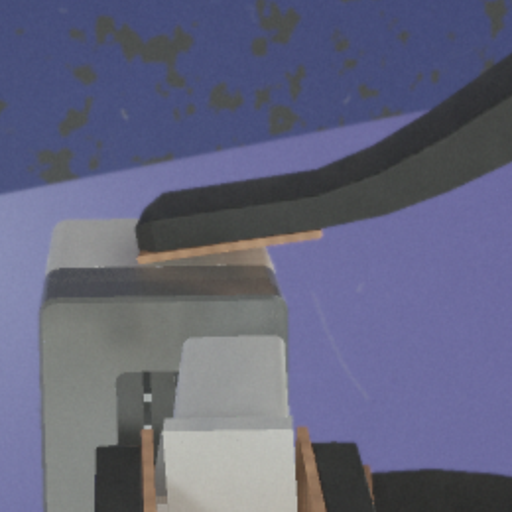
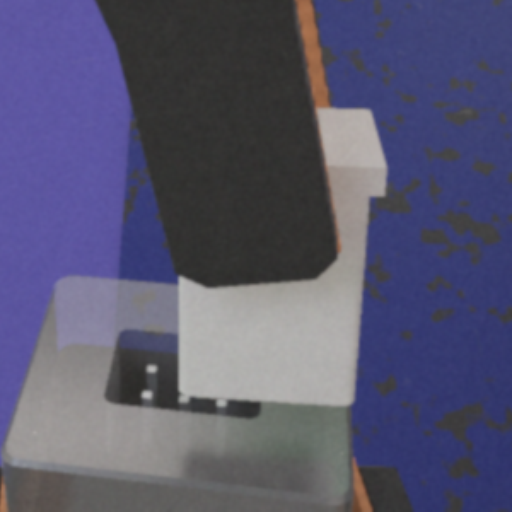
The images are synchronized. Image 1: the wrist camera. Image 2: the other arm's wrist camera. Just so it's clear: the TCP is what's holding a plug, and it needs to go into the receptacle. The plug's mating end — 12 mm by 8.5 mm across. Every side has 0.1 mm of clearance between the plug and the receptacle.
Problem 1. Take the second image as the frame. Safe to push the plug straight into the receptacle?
Not yet. Swing the plug's back end 6 deg toward the camera, pivoting on its tip. Twist it 3 deg clockwise, as seen from its back end. Move the plug 5.9 mm left and 6.2 mm away from the camera. Then slide it straight in.

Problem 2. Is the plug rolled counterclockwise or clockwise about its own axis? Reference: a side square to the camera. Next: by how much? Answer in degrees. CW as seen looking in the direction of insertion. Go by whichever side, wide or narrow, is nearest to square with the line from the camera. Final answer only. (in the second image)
Counterclockwise, 3 deg

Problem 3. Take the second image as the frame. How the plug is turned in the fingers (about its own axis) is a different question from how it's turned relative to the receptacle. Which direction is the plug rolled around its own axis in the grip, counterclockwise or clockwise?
Counterclockwise
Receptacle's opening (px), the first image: (165, 436)
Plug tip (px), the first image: (237, 403)
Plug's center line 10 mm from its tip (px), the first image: (235, 461)
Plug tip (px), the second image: (264, 366)
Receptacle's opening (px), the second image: (186, 371)
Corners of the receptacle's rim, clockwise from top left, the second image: (119, 328), (264, 342), (260, 420), (102, 402)
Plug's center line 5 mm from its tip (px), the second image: (266, 307)
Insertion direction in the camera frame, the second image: [0.03, 0.89, 0.45]
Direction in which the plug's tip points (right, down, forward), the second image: [0.02, 0.93, 0.35]
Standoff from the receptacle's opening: 6.8 mm
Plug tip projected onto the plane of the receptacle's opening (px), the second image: (260, 435)
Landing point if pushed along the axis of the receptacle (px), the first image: (230, 369)

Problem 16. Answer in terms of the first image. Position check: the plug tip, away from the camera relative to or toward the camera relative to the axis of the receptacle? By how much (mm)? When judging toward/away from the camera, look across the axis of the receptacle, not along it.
Toward, 5.4 mm

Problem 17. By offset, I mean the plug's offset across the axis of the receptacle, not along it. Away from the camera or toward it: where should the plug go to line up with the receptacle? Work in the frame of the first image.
Away from it
